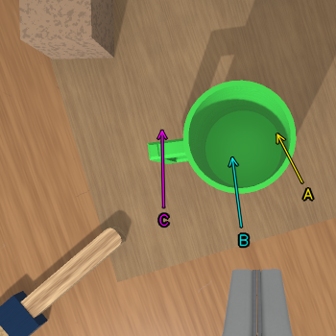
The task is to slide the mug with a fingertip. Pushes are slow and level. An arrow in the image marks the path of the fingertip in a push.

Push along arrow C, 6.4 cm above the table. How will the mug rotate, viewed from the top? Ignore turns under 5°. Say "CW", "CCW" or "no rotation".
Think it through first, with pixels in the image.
The push goes from (163, 207) to (162, 130).
In the image, it goes mostly up.
The center of mass is at (234, 145). Projected to the push's height, it's at (232, 141).
The push's line passes left of the center of mass.
Pushing up, left of the center of mass, turns it clockwise.
Answer: CW
